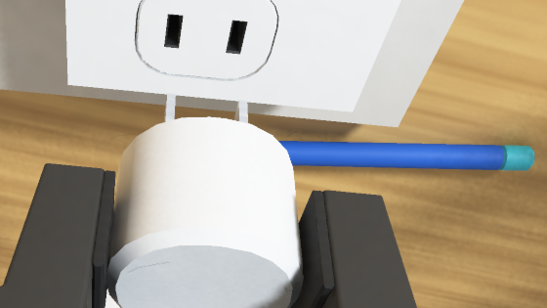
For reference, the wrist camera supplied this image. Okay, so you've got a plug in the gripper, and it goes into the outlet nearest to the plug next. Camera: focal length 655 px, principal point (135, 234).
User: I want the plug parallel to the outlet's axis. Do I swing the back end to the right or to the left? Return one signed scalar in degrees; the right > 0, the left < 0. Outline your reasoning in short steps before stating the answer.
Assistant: Tip at (204, 108)
30 mm back along its center line: (203, 242)
If it were straight, that would be at (202, 242)
The difference has a component of 0.5 px to the right
At about 6.55 px/mm, that's 0.5 / 6.55 = 0.1 mm
Its back end leans asin(0.1 / 30) = 0° that way
Answer: 0
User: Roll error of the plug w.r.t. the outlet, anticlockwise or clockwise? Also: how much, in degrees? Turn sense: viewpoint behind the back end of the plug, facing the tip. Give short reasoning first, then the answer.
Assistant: Across its tip, its midline runs from (165, 105) to (243, 112)
Matched to the outlet, that would run from (165, 105) to (243, 112)
So it's rolled about 0°
Answer: 0°
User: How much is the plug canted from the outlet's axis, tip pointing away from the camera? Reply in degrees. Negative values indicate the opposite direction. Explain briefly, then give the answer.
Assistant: Tip at (204, 108)
30 mm back along its center line: (203, 242)
If it were straight, that would be at (202, 242)
The difference has a component of 0.4 px nearer to the camera
At about 3.87 px/mm, that's 0.4 / 3.87 = 0.1 mm
Its back end leans asin(0.1 / 30) = 0° that way
Answer: 0
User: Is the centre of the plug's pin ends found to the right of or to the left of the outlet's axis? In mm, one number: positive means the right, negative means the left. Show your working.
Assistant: Tip at (204, 108), outlet at (204, 34)
Gap along the axis ≈ 21.7 mm
Pushed straight in, it lands at (205, 34)
Its miss has a component of 0.9 px to the right
Scale that way ≈ 5.01 px/mm
Offset = 0.9 / 5.01 = 0.2 mm
Answer: 0.2
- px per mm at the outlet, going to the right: 5.0
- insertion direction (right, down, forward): [0.07, -0.80, 0.60]
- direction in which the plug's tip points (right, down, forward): [0.07, -0.80, 0.60]
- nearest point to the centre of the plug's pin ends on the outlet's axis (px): (203, 108)
